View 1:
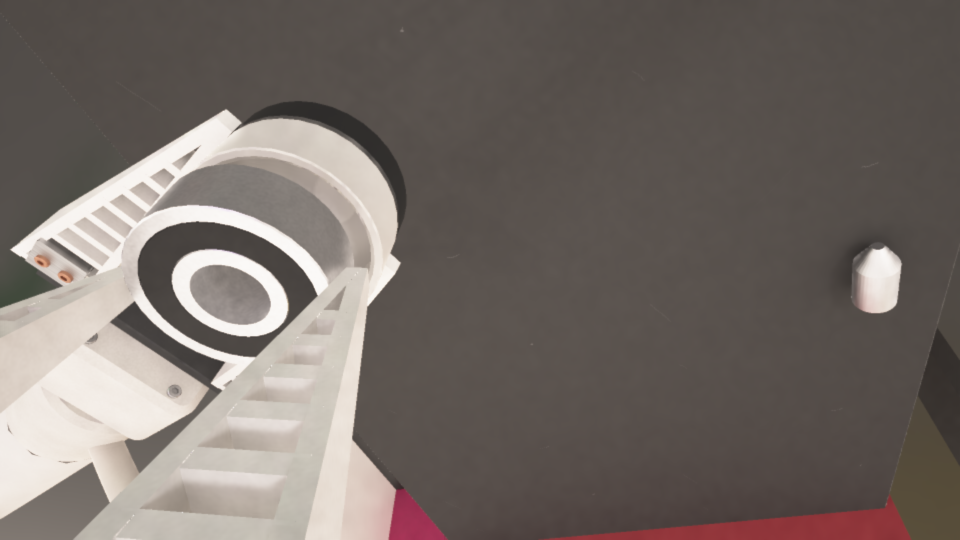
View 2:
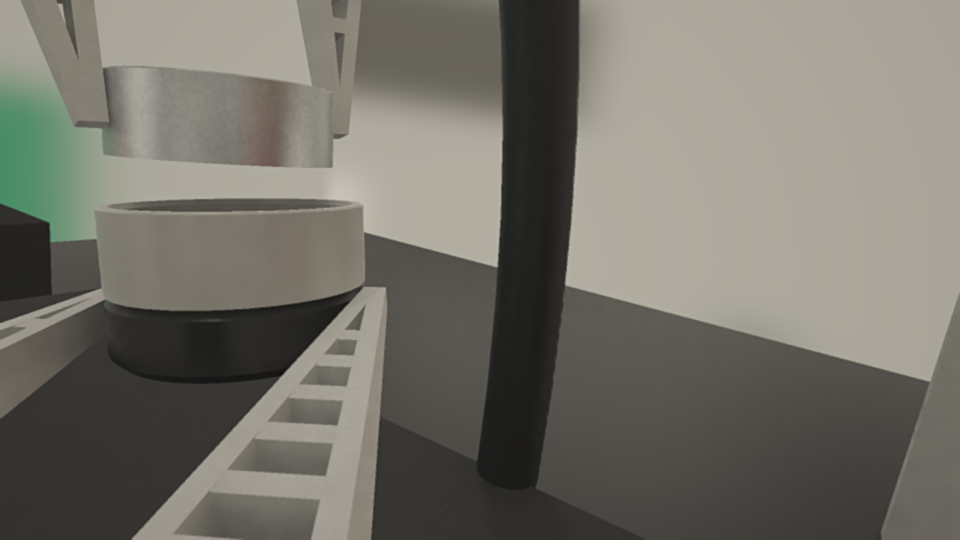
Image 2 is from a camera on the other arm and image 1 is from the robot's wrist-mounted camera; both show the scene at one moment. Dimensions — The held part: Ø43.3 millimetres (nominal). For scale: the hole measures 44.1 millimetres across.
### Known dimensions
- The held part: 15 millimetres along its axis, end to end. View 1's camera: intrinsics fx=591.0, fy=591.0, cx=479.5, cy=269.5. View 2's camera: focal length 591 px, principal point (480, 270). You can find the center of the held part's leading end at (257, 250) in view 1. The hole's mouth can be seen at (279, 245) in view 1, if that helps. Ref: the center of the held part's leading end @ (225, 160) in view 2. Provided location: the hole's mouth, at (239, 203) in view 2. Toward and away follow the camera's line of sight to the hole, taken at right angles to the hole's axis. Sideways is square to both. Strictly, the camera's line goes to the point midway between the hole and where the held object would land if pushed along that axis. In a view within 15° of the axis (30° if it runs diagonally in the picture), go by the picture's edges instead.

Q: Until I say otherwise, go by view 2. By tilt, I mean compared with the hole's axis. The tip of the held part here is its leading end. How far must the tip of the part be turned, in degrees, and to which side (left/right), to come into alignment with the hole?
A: 3 degrees, right
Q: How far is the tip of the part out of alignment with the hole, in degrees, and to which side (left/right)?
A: 3 degrees, left
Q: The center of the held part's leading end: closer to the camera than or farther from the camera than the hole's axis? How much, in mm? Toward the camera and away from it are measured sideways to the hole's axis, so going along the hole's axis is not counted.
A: 4.0 mm farther
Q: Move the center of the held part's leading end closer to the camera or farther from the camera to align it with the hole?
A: Closer
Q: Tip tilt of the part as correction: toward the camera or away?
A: As correction, the tip should be tilted 2° toward the camera.
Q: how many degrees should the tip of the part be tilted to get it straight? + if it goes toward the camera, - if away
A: +2°
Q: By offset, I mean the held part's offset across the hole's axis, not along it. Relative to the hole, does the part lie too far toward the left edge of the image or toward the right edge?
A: It lies too far toward the left edge.
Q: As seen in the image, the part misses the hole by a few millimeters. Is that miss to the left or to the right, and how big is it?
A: To the left, 2.0 mm
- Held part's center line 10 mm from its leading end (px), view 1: (240, 278)
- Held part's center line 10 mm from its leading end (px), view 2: (225, 111)
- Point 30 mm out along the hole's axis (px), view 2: (229, 51)
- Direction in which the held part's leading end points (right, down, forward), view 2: [-0.07, 0.98, 0.19]
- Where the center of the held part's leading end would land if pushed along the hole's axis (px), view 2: (228, 202)
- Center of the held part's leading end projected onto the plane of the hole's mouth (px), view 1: (273, 229)
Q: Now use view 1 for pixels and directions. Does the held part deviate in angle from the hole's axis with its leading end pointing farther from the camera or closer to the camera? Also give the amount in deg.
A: 1 deg closer
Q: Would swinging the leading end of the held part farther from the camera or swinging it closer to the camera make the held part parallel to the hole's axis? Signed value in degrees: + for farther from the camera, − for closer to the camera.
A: 1
